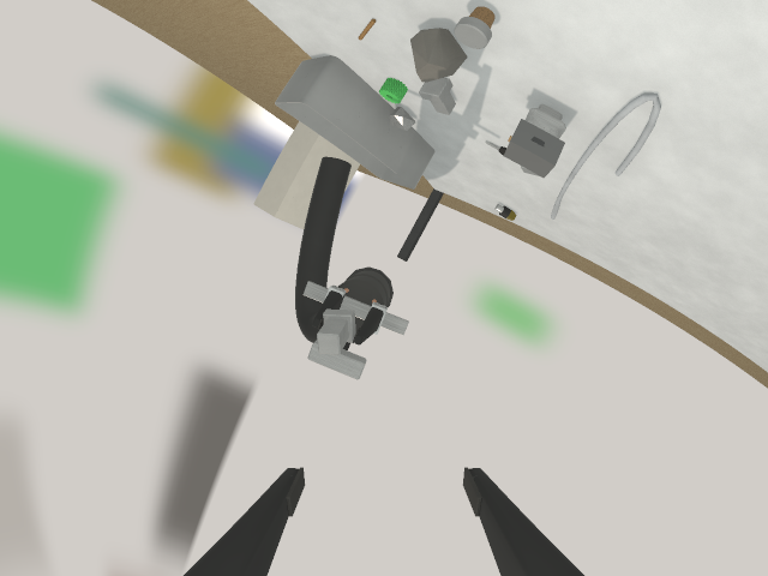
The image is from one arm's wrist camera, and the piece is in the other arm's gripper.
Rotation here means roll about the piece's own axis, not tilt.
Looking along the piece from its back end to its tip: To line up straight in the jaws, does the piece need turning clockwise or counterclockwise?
Counterclockwise

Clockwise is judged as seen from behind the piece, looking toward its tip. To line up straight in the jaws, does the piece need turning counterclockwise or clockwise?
Counterclockwise
